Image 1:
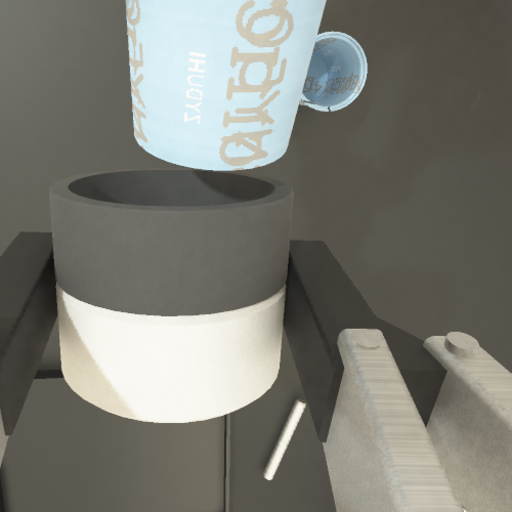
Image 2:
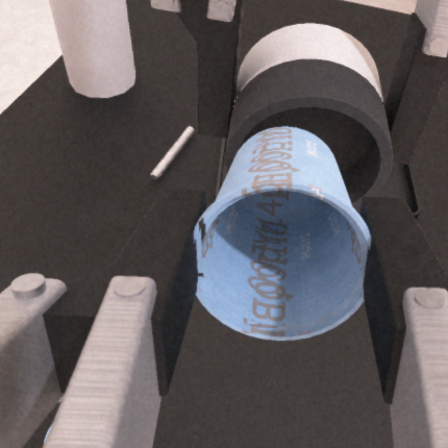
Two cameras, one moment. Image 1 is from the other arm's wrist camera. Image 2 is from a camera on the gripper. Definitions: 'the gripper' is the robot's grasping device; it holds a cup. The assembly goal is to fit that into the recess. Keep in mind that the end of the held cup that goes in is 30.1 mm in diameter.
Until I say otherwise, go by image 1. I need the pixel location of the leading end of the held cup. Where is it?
(211, 135)
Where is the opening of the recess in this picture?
(172, 184)
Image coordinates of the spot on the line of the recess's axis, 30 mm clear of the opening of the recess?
(173, 29)
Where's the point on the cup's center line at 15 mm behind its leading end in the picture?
(218, 56)
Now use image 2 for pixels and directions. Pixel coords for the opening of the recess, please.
(308, 166)
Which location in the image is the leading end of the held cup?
(284, 178)
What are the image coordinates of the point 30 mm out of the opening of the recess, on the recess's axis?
(309, 243)
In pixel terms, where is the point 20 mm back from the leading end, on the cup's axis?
(283, 211)
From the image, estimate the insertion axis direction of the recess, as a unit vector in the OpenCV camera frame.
[0.01, -0.73, 0.69]
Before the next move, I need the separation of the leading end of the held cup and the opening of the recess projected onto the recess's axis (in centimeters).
1.05
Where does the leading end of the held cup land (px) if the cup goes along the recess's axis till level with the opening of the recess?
(285, 153)
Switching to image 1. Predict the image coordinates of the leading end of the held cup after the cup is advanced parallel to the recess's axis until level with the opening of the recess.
(209, 188)
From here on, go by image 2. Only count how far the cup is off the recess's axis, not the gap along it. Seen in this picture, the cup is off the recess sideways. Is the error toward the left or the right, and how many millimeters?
Toward the left, 6.9 mm
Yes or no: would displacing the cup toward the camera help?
No
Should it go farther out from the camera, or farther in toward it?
Farther out from the camera, 4.9 mm.
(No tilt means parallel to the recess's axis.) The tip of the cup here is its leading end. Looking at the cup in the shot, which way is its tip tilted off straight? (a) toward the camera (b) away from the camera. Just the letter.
b
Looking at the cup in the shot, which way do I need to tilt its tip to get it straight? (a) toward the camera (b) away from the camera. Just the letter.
a
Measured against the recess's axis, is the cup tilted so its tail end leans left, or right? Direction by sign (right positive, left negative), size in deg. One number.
0.5
